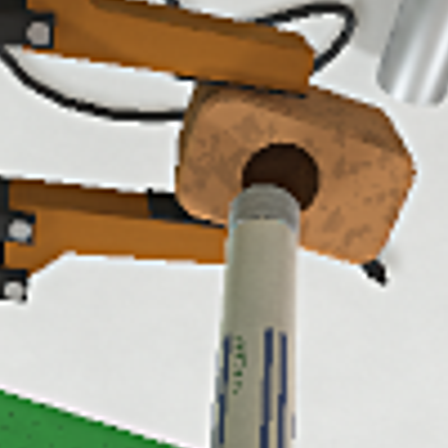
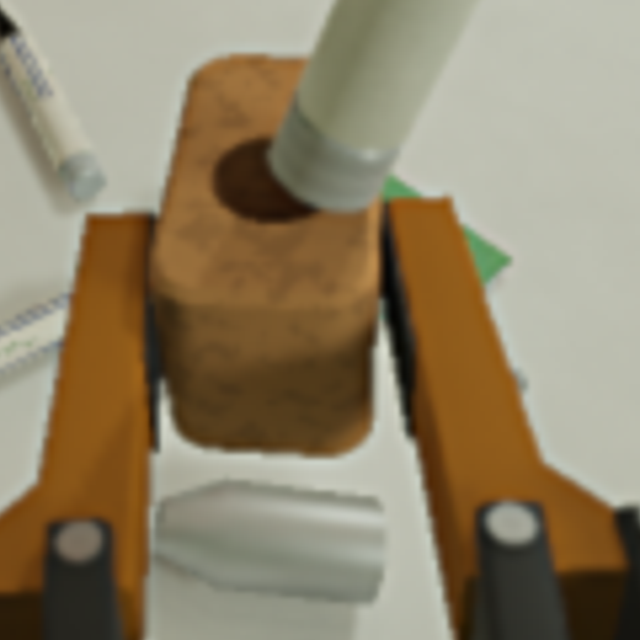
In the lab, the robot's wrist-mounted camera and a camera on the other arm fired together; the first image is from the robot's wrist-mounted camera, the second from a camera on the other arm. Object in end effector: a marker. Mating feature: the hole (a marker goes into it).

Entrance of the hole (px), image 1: (280, 181)
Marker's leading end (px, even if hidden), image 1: (264, 209)
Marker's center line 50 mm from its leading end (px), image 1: (255, 382)
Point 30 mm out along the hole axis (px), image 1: (292, 233)
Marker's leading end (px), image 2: (323, 173)
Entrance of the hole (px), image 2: (275, 177)
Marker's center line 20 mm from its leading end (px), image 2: (377, 58)
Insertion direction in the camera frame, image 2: [0.08, 0.77, 0.64]
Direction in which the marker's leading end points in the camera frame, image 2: [-0.27, 0.73, 0.63]
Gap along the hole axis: 2.4 mm
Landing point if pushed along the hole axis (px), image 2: (323, 187)
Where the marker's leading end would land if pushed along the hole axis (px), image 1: (263, 205)

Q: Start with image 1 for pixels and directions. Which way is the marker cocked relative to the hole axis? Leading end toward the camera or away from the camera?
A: Toward

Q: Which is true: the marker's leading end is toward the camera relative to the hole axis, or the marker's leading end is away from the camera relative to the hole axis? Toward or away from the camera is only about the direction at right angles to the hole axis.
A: Away

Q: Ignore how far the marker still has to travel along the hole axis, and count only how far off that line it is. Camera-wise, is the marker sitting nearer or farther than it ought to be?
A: farther

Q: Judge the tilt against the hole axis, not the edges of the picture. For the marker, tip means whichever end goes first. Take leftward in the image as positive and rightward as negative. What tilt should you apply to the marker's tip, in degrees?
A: 8.8°

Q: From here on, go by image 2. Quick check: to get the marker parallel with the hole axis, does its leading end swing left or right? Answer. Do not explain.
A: Right
